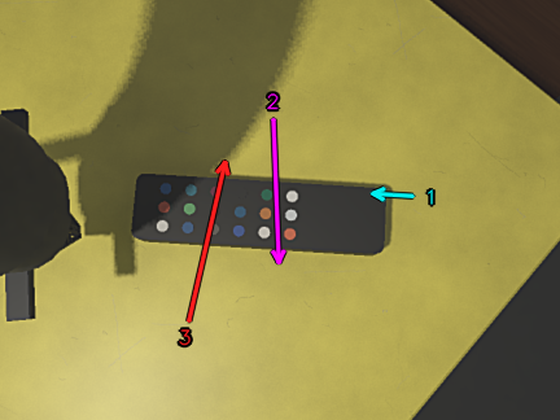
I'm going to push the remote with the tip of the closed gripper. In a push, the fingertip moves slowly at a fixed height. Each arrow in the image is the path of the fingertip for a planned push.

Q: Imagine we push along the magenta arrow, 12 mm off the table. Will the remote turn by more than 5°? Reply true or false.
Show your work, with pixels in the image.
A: The push goes from (273, 119) to (278, 261).
In the image, it goes mostly down.
The center of mass is at (259, 215).
The push's line passes right of the center of mass.
Pushing down, right of the center of mass, turns it clockwise.
Answer: true
